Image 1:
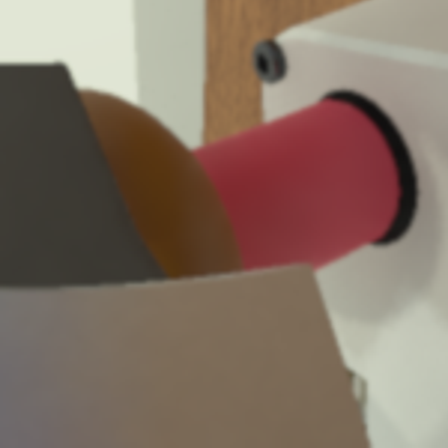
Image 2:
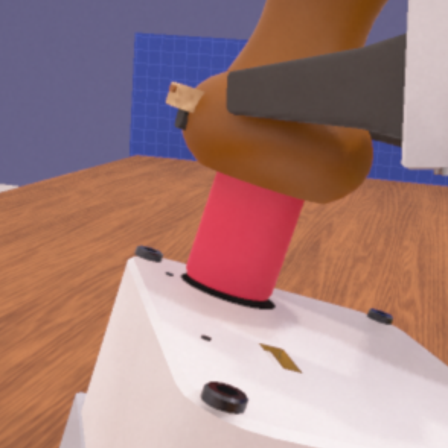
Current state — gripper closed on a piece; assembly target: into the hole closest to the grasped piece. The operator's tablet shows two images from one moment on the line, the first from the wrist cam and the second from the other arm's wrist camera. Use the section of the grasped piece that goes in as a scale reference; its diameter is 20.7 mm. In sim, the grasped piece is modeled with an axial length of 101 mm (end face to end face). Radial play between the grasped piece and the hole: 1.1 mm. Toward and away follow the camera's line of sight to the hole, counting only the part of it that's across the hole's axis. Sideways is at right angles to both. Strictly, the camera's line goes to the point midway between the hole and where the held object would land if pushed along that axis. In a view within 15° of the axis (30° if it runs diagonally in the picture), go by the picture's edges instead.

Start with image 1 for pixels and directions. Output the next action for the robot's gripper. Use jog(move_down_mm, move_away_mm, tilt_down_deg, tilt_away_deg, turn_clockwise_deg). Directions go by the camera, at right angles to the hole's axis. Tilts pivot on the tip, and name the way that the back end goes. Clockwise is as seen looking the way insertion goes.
jog(0.5, -0.3, 0, 0, 0)
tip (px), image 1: (347, 170)
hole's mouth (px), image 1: (357, 169)
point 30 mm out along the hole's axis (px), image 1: (148, 255)
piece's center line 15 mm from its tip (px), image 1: (249, 213)
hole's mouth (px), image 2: (228, 290)
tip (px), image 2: (227, 284)
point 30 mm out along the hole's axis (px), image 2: (270, 165)
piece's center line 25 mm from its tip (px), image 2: (262, 180)
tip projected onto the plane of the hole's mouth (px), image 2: (225, 289)
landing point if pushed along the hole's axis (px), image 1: (355, 166)
